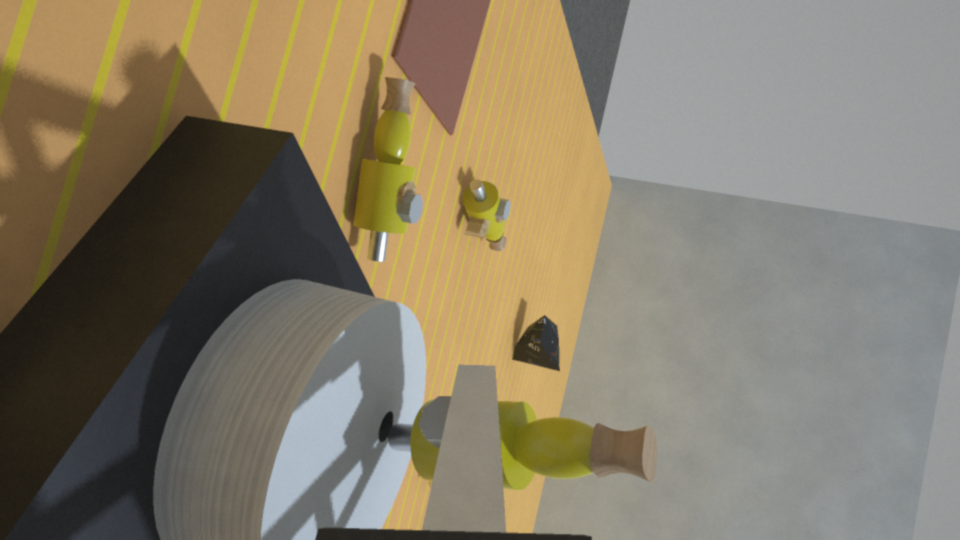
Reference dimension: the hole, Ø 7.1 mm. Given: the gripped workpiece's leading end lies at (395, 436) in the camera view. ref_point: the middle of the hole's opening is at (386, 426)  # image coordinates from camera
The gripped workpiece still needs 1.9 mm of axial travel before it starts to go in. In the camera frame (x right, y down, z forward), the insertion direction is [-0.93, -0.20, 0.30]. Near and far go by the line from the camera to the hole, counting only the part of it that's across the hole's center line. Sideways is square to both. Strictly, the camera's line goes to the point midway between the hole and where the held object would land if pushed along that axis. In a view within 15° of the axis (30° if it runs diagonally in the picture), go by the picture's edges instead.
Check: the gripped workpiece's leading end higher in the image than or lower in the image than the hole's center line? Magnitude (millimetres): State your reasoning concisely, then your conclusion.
Leading end at (395, 436), hole at (386, 426)
Gap along the axis ≈ 1.9 mm
Pushed straight in, it lands at (388, 434)
Its miss has a component of 6.7 px toward the bottom of the picture
Scale that way ≈ 4.38 px/mm
Offset = 6.7 / 4.38 = 1.5 mm
Final answer: 1.5 mm lower

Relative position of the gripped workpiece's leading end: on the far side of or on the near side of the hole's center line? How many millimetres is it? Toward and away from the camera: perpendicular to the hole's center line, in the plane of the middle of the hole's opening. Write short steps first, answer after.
Leading end at (395, 436), hole at (386, 426)
Gap along the axis ≈ 1.9 mm
Pushed straight in, it lands at (388, 434)
Its miss has a component of 5.1 px to the far side
Scale that way ≈ 1.56 px/mm
Offset = 5.1 / 1.56 = 3.3 mm
Final answer: 3.3 mm to the far side

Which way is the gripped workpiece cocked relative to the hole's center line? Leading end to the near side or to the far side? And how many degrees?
17° to the far side
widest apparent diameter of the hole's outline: 31 px
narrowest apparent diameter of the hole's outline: 11 px
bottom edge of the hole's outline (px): (381, 441)
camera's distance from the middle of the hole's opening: 15.5 cm
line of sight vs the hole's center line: 68°
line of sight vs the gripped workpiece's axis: 52°
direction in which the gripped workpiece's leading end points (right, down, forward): [-0.86, 0.08, 0.50]
